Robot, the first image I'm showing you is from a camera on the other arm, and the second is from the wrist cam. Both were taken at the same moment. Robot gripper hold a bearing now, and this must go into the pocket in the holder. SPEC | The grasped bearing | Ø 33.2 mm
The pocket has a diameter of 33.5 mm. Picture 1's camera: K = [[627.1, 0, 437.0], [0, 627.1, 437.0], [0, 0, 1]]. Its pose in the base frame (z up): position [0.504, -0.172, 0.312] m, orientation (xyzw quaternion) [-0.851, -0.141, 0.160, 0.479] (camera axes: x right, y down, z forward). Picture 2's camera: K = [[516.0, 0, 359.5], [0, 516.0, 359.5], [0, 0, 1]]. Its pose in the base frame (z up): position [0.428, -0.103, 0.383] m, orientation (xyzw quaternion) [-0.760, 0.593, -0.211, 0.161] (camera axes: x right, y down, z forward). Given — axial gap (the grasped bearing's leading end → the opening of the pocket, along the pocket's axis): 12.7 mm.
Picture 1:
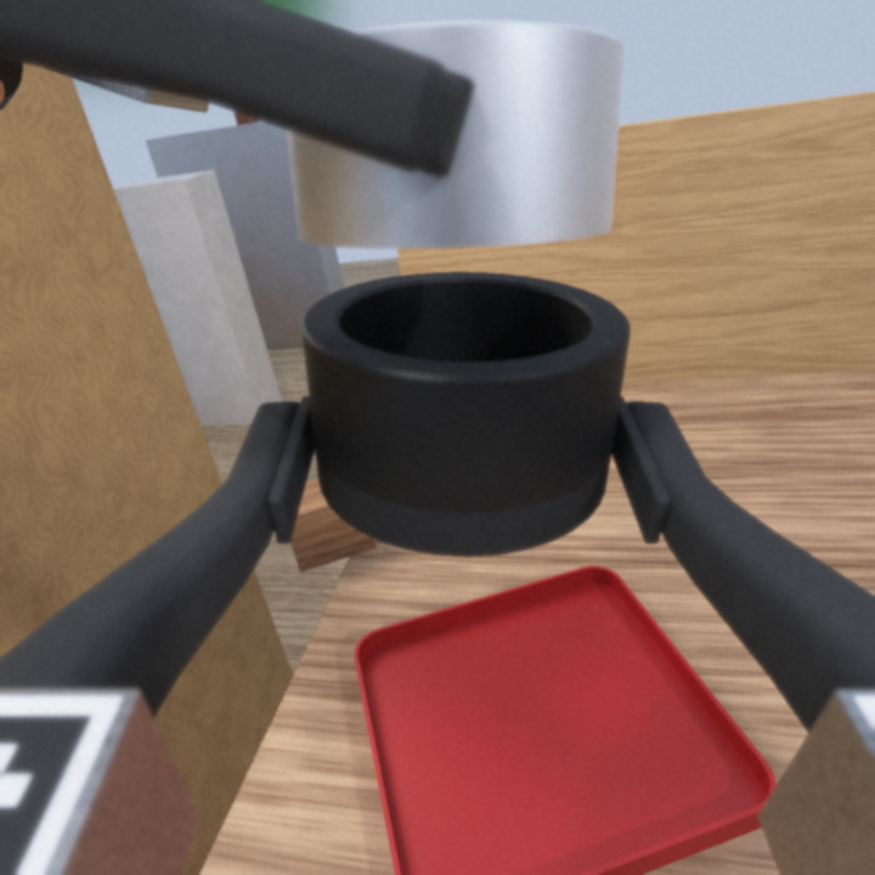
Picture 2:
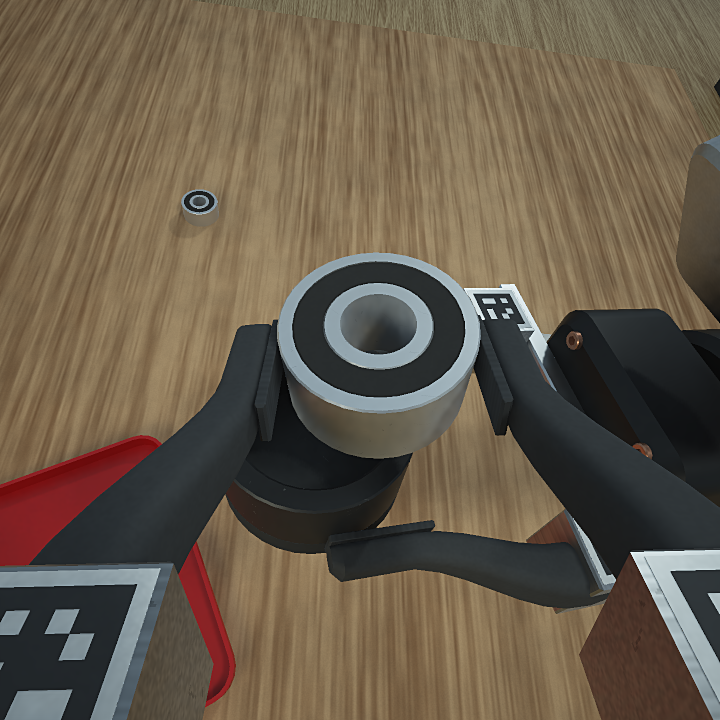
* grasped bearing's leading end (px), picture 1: (453, 231)
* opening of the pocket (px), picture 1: (464, 312)
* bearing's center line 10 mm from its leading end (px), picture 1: (451, 129)
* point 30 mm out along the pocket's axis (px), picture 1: (470, 49)
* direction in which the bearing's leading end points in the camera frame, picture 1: [0.03, 0.92, 0.39]
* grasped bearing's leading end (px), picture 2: (376, 376)
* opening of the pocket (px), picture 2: (316, 411)
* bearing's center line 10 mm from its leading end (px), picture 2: (377, 345)
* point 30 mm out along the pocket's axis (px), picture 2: (321, 312)
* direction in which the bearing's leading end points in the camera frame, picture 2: [0.01, 0.57, 0.82]
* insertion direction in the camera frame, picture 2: [-0.10, 0.61, 0.79]
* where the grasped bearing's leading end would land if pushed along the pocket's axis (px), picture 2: (369, 412)
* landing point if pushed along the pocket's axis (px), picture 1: (452, 341)
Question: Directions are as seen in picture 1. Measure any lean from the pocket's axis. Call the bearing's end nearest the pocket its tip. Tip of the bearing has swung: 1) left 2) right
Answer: 2
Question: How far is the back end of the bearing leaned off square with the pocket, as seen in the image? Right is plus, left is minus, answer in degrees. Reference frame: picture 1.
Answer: -2°
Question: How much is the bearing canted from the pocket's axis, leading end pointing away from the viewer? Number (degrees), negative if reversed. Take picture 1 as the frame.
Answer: -7
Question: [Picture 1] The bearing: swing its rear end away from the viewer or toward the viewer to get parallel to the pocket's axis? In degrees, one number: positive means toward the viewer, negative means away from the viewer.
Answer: 7
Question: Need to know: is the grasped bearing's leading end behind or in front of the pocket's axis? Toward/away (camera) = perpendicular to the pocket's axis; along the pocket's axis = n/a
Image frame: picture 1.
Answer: in front
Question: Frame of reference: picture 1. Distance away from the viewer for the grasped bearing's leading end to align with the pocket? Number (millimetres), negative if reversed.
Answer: 10.9
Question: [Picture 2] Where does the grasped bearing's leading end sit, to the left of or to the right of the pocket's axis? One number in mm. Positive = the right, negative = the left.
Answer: 10.9
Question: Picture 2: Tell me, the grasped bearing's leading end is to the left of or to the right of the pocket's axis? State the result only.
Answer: right
